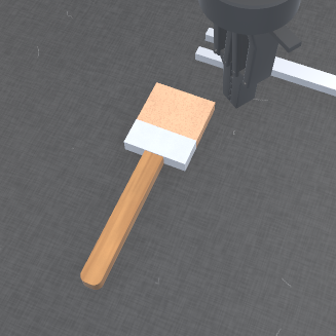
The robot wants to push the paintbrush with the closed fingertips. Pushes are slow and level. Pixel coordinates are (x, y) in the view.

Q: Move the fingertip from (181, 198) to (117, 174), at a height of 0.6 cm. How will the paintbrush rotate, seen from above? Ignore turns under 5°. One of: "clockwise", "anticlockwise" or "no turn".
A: clockwise
